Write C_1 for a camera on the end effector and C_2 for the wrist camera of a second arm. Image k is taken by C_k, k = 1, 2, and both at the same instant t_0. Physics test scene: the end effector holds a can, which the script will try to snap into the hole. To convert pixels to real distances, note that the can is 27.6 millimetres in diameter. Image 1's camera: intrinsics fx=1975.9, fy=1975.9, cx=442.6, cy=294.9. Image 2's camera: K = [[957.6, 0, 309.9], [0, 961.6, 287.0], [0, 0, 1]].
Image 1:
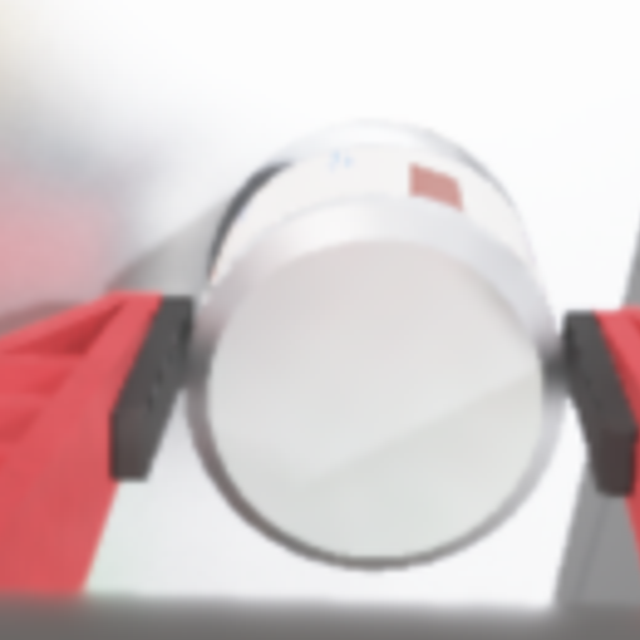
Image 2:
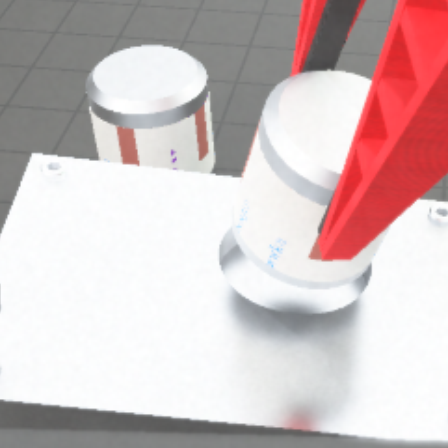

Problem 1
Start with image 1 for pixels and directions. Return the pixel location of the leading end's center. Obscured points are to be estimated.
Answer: (379, 298)
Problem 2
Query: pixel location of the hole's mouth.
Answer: (373, 285)
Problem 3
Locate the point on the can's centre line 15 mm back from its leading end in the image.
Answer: (377, 345)
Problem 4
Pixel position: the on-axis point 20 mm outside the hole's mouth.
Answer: (419, 318)
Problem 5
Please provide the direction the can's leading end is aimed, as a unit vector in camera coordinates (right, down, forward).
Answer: [-0.02, -0.24, 0.97]
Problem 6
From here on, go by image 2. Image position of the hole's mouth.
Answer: (295, 258)
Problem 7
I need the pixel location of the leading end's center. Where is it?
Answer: (301, 234)
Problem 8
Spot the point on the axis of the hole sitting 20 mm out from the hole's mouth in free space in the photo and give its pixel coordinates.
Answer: (309, 174)
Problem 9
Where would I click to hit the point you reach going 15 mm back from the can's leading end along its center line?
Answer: (324, 181)
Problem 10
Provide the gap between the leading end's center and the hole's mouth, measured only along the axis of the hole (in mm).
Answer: 7
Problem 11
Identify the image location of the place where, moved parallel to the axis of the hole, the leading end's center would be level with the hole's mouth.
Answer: (297, 261)
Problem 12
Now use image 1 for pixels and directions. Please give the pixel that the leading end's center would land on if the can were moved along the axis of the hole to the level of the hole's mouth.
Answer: (365, 287)
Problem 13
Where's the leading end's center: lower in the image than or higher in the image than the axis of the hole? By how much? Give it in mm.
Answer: 0 mm
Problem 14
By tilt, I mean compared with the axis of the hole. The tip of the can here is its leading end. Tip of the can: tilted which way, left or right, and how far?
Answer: 11° to the right
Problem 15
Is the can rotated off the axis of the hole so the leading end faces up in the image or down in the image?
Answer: Up
